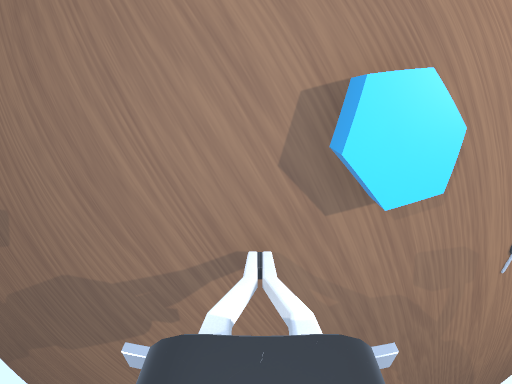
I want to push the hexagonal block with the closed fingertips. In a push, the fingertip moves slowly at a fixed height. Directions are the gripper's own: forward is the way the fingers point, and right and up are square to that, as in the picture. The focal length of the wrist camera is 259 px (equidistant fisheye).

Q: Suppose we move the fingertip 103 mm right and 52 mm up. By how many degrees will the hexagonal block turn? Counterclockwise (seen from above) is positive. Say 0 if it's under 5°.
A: 33
